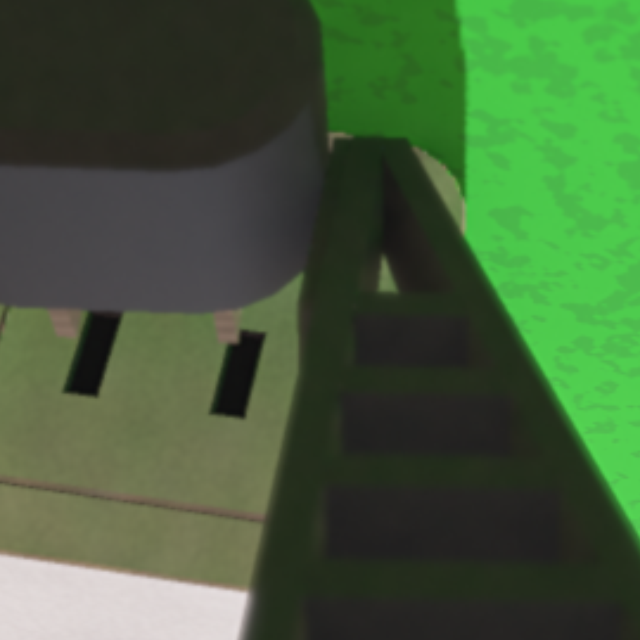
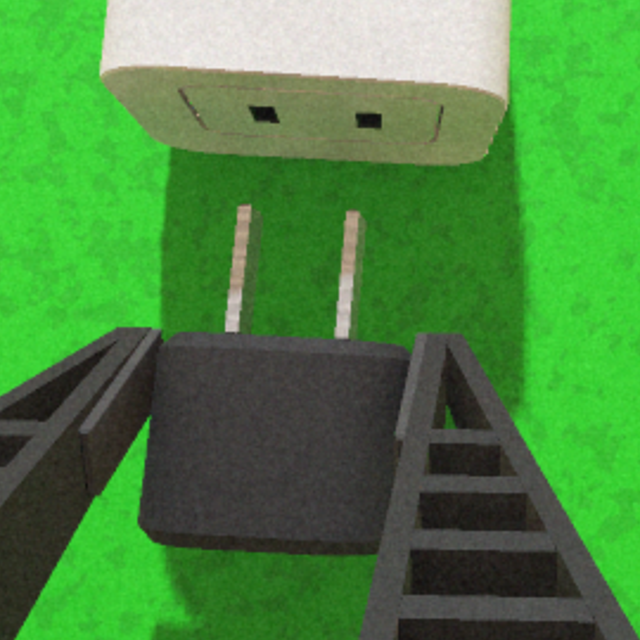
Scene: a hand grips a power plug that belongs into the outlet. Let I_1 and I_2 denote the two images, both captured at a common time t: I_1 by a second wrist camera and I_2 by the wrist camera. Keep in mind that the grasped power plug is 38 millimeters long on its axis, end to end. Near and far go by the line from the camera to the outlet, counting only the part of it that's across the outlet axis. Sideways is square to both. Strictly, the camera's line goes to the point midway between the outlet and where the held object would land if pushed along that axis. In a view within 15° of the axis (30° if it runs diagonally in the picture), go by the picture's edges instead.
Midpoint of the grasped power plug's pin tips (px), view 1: [153, 305]
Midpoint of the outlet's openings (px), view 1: [165, 362]
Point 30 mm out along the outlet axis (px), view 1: [113, 180]
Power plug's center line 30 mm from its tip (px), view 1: [105, 103]
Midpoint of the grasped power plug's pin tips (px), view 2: [304, 210]
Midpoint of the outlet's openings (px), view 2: [316, 117]
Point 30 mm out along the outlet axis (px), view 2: [299, 365]
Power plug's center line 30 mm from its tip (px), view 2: [279, 469]
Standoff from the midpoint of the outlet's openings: 11.7 mm
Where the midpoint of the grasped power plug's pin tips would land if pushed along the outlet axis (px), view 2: [310, 116]
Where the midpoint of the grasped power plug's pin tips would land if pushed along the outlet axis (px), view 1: [171, 369]

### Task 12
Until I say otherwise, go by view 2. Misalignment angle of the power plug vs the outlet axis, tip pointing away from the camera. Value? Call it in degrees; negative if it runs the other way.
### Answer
+0.5

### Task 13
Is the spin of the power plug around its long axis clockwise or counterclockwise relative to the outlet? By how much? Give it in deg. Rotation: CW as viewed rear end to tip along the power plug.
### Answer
Counterclockwise, 7.1°

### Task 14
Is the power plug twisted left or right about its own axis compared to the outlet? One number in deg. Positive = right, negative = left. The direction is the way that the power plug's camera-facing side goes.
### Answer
-7.1

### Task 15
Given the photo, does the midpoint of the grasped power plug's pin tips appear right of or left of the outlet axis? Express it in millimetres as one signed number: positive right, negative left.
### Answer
-0.7

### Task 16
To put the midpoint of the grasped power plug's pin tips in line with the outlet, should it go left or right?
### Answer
Right

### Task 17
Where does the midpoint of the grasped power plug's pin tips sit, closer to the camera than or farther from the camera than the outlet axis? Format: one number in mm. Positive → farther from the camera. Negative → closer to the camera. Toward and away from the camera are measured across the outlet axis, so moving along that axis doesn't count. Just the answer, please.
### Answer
-0.5

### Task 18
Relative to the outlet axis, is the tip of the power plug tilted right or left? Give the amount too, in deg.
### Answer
Right, 1.5°

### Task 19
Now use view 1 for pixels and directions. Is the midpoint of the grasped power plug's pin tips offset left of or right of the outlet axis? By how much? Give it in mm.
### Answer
Right, 0.3 mm

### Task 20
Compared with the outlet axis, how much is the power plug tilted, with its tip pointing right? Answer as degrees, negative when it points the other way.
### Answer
-0.9
